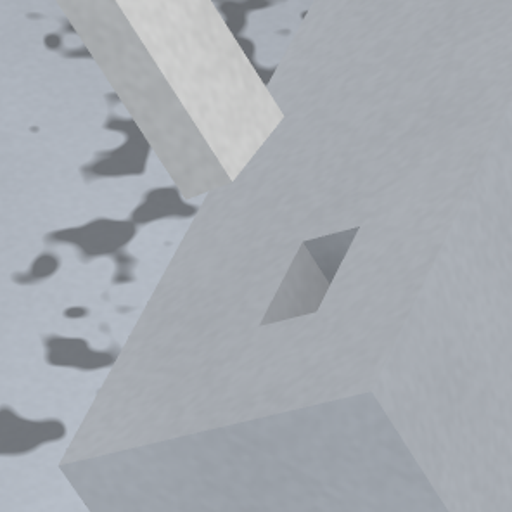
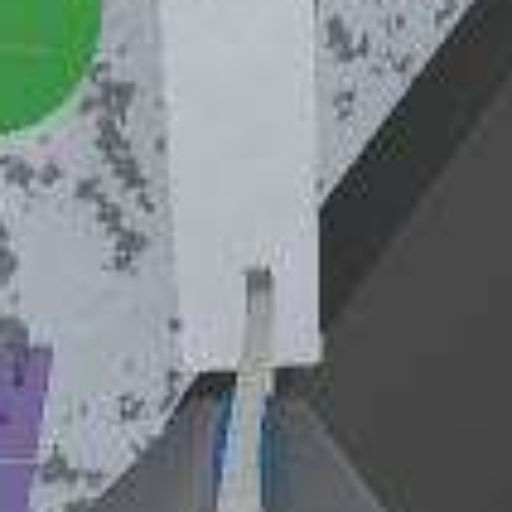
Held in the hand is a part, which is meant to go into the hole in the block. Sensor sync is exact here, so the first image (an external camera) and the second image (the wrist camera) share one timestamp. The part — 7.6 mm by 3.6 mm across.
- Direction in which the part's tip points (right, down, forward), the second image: [-0.02, -0.31, 0.95]
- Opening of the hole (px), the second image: (259, 291)
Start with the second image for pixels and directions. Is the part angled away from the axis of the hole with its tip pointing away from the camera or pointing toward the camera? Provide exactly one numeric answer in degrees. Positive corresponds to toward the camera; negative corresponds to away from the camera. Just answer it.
-7.8
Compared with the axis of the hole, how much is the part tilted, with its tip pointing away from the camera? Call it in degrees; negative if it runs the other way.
+7.8
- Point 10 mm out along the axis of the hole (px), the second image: (263, 317)
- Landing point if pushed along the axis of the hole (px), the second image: (259, 291)
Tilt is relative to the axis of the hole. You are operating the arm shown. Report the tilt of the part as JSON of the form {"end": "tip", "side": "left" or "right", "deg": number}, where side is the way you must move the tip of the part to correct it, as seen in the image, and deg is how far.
{"end": "tip", "side": "left", "deg": 4.9}
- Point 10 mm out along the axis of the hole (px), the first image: (226, 146)
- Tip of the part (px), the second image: (263, 315)
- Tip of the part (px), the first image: (235, 157)
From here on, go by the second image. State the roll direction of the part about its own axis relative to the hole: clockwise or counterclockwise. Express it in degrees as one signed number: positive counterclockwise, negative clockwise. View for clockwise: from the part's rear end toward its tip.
-0.8
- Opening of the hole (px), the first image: (309, 276)
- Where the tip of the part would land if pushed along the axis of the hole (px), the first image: (310, 275)
